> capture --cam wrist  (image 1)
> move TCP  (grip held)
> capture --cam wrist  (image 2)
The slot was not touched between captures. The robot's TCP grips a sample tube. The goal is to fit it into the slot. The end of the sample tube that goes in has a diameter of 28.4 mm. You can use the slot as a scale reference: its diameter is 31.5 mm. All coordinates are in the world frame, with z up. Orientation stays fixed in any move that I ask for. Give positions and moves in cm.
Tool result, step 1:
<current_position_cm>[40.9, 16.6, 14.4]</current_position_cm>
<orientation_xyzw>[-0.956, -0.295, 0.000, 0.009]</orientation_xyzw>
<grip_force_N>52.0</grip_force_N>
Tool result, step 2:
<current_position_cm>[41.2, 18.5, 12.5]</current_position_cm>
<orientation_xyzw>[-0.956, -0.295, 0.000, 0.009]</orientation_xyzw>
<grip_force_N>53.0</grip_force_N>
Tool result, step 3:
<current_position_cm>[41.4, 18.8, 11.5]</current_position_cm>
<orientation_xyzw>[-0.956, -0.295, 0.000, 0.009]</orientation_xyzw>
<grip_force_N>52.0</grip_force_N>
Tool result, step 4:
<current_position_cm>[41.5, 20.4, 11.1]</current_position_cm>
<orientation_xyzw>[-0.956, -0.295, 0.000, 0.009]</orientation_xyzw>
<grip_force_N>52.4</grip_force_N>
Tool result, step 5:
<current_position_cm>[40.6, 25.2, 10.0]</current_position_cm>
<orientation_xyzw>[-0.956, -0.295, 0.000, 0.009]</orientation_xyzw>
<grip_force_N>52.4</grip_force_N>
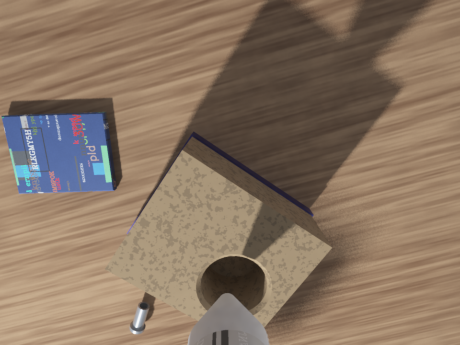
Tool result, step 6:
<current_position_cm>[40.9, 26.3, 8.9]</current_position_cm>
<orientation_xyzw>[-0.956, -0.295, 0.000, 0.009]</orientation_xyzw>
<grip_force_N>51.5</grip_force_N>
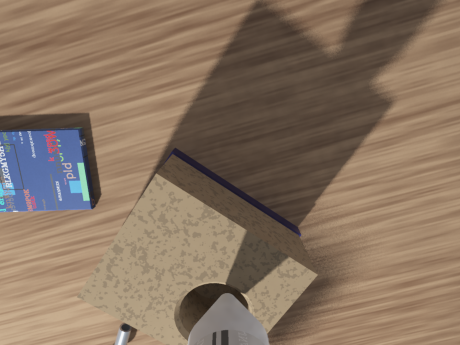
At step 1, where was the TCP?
[40.9, 16.6, 14.4]

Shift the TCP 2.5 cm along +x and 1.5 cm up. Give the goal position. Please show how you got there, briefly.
Now at [40.9, 26.3, 8.9]
Move by [2.5, 0.0, 1.5]
x: 40.9 + 2.5 = 43.4
y: 26.3 + 0.0 = 26.3
z: 8.9 + 1.5 = 10.4
Answer: [43.4, 26.3, 10.4]
